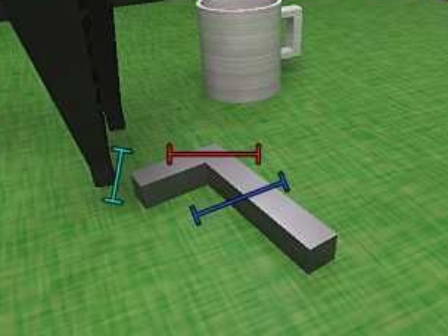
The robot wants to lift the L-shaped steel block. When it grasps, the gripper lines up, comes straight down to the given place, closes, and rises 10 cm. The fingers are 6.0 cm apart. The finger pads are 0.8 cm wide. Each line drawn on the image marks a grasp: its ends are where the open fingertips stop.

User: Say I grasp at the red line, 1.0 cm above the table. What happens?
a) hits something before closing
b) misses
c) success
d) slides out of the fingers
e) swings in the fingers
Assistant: d
